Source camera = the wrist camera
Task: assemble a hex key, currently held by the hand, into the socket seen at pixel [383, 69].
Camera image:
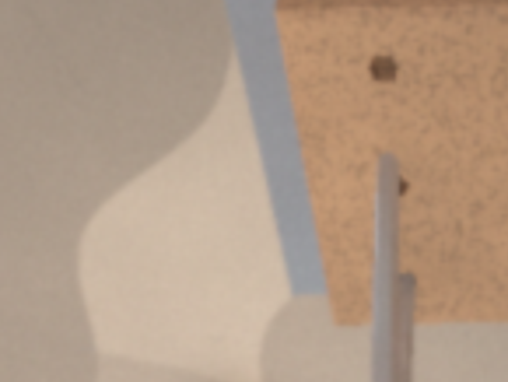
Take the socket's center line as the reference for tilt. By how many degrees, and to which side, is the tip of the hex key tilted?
2° to the left
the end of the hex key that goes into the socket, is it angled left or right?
left
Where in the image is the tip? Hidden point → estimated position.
(388, 161)
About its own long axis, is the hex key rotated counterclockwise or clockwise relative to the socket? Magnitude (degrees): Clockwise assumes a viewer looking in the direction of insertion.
Unclear from this view: probably between 16° clockwise and 20° counterclockwise. I'd look again from closer, or from another side.
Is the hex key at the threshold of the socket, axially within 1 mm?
No
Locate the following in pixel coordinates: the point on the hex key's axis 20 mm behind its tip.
(387, 259)
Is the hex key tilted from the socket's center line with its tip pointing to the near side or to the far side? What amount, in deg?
1° to the far side
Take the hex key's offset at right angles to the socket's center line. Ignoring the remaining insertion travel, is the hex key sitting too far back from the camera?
Yes.
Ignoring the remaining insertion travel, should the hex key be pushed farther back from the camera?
No.
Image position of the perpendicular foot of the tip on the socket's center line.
(379, 110)
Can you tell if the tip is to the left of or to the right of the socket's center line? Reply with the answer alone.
Right
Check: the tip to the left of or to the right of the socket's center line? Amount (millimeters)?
1.6 mm right
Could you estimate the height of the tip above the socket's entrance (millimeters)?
9.9
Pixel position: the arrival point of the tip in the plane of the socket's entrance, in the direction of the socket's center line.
(391, 120)
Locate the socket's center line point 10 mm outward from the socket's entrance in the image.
(379, 111)
